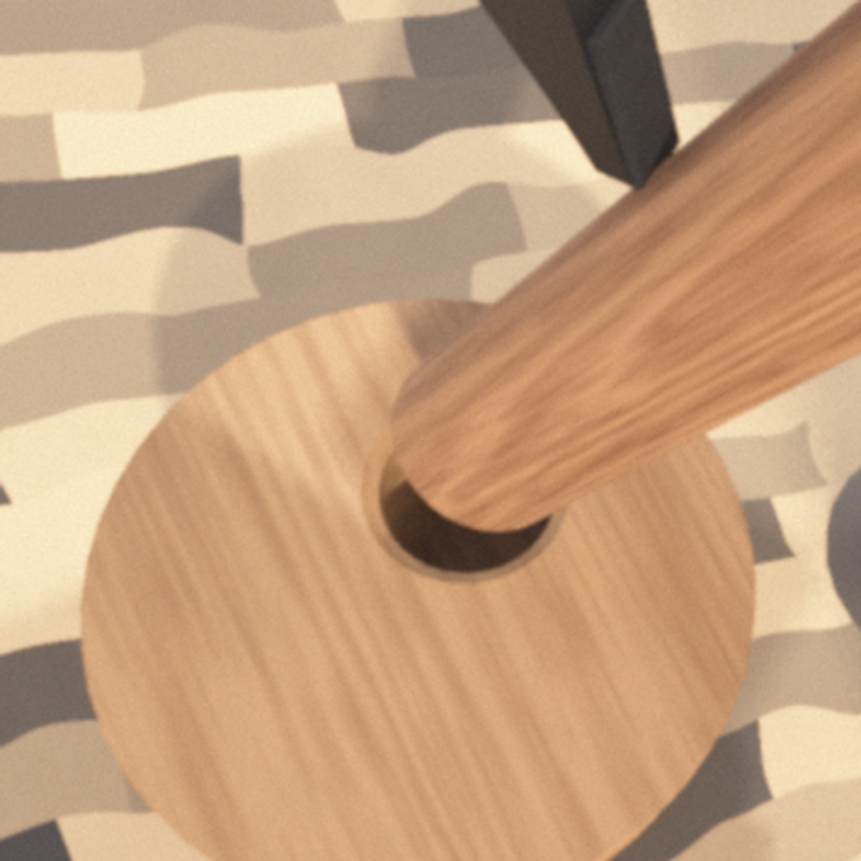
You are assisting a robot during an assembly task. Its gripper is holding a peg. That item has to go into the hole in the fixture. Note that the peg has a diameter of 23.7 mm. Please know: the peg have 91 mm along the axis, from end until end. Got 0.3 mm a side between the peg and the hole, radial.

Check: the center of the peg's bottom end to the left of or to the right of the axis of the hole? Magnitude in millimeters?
right, 2.8 mm
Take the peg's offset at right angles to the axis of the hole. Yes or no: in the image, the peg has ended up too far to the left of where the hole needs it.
No
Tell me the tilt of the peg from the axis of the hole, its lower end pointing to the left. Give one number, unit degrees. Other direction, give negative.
28
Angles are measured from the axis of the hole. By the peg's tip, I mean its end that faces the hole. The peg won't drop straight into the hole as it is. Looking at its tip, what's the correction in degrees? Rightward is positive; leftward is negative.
+28°
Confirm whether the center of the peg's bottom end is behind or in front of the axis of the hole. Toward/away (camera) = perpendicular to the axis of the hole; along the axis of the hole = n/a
in front
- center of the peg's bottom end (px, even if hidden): [479, 444]
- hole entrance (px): [467, 487]
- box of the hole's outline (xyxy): [376, 408, 555, 569]
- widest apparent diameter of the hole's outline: 180 px
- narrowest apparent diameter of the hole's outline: 160 px
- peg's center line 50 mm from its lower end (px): [709, 292]
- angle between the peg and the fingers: 42 degrees
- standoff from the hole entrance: 20.5 mm
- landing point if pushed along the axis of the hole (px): [490, 496]
